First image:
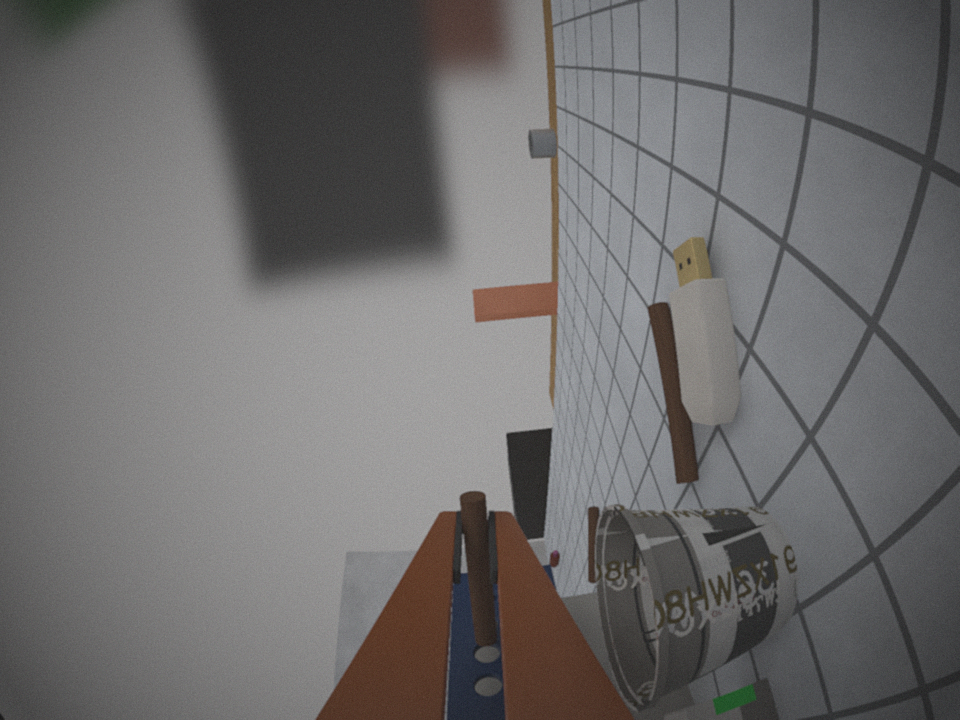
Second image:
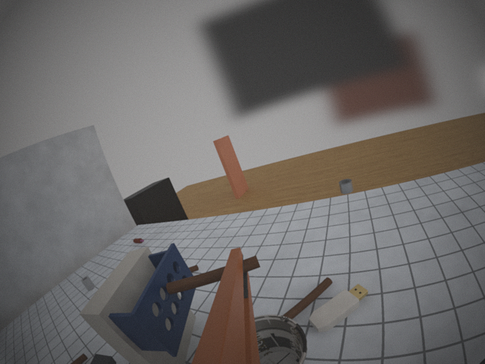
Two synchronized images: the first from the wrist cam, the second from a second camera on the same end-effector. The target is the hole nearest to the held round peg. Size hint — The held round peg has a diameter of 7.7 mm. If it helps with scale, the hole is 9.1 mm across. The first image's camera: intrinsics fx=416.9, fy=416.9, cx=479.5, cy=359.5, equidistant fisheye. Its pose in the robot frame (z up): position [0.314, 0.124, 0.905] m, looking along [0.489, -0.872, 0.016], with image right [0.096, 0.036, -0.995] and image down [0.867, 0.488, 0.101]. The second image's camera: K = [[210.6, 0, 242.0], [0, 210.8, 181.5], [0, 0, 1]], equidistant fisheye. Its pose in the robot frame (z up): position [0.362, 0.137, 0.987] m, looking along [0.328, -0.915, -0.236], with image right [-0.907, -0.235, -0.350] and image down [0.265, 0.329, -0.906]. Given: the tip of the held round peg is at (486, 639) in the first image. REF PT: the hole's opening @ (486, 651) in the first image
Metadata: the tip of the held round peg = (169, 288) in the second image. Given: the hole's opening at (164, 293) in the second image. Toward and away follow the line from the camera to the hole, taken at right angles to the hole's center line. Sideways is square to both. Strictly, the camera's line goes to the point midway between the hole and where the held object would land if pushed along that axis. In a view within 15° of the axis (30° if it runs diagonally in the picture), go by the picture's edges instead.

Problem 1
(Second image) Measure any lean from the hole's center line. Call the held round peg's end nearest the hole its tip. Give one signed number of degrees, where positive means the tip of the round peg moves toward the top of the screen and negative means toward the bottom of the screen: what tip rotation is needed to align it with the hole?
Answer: 4
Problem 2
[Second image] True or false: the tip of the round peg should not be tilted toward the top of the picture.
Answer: False
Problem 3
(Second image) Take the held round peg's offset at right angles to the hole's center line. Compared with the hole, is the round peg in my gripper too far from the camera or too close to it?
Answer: It's too far from the camera.
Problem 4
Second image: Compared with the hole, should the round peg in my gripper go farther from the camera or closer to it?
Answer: It should go closer to the camera.
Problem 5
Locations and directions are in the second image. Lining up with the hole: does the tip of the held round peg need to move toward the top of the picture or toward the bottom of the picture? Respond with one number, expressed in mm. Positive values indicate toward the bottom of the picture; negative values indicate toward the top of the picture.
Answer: +3
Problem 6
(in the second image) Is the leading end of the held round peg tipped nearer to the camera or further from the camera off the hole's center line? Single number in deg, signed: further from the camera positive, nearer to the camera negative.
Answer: -8
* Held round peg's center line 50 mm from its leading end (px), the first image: (474, 522)
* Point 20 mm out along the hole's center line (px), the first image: (481, 618)
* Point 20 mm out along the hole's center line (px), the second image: (192, 289)
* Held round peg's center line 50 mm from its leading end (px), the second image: (244, 266)
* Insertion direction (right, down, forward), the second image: [-0.94, 0.33, 0.11]
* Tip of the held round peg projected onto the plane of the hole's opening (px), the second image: (166, 289)
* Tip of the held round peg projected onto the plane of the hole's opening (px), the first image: (486, 642)
